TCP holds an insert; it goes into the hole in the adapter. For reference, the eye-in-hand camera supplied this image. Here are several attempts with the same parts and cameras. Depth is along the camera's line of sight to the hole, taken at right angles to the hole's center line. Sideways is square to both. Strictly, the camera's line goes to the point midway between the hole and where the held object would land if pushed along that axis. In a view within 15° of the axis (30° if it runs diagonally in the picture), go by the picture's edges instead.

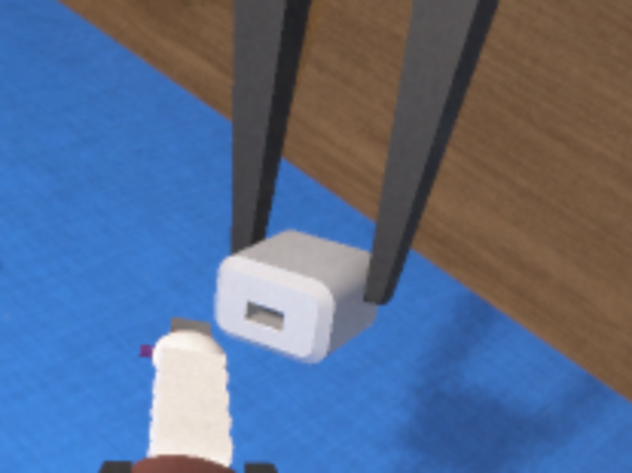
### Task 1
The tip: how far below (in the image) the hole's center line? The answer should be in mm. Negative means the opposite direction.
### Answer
-4.7

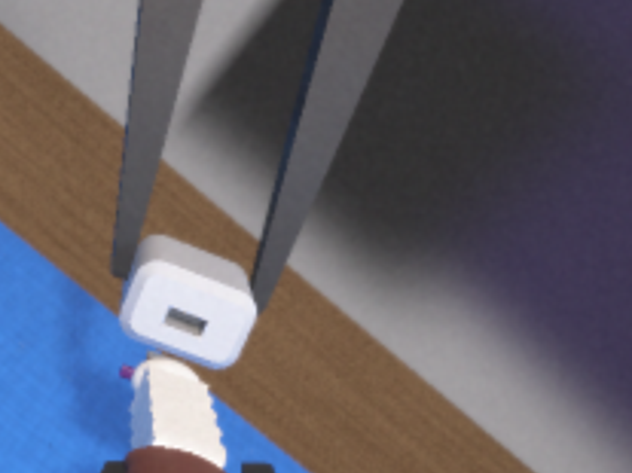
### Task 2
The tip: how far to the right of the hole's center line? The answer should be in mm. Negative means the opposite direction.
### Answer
-4.0

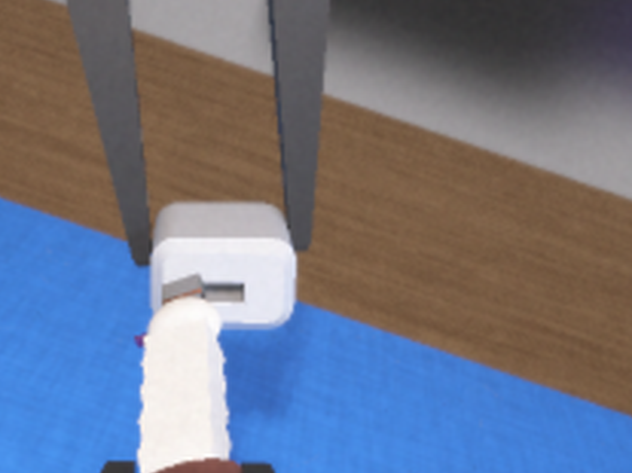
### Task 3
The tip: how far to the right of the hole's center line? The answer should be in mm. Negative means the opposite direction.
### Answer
-6.1

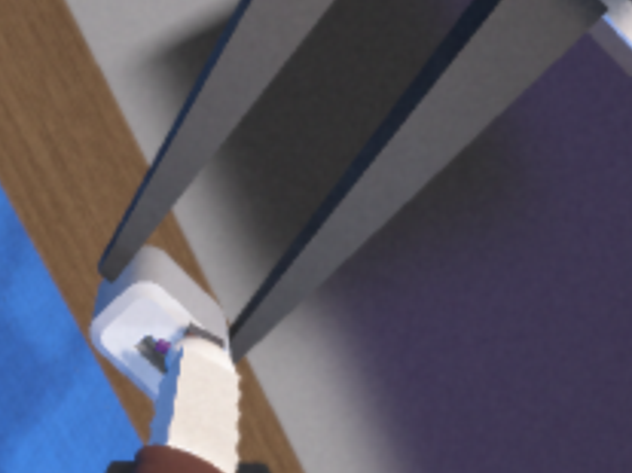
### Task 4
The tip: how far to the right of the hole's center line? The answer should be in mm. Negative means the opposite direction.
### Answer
+8.0

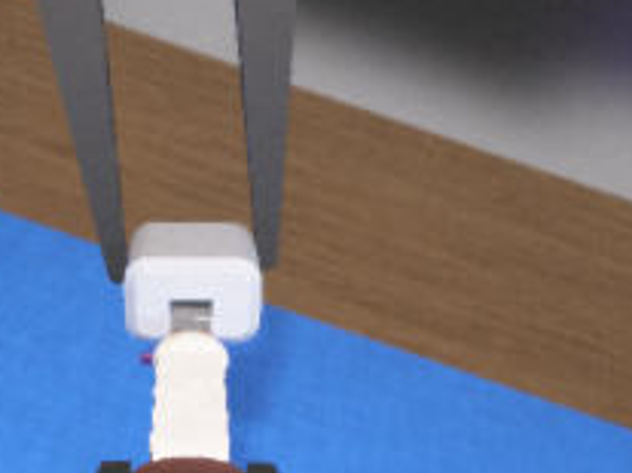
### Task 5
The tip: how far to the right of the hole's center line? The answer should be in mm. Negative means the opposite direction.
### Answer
0.0

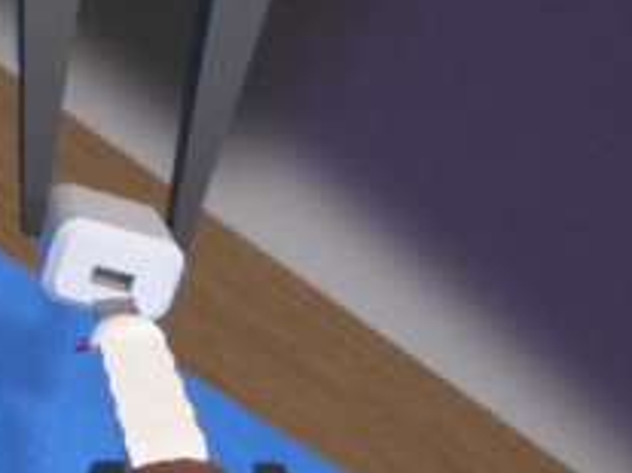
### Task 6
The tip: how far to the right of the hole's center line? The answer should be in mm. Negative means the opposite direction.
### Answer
-1.2

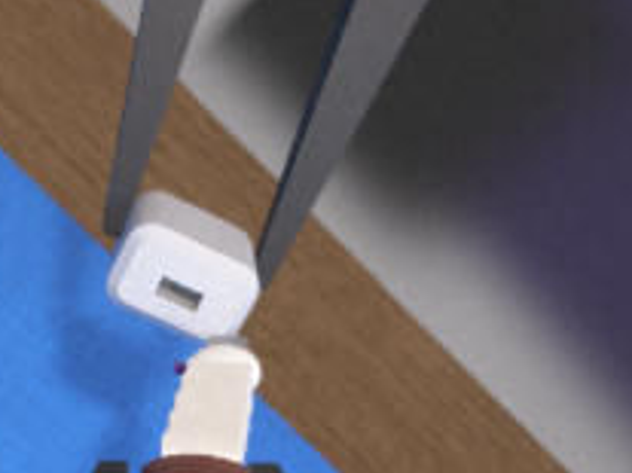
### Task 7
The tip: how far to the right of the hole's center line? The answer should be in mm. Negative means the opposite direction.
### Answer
+8.2

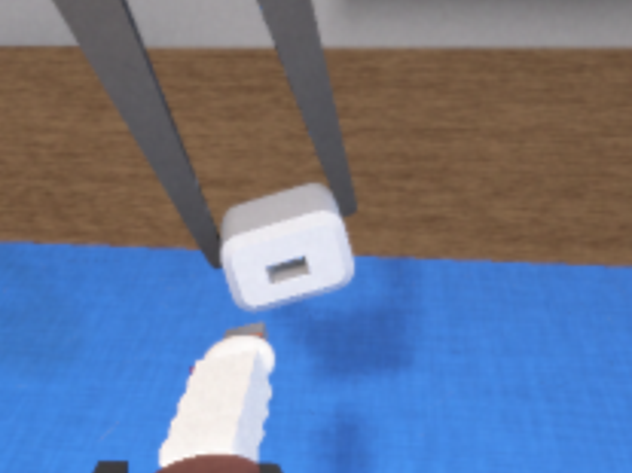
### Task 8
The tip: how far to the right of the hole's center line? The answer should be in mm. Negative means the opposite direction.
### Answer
-7.8
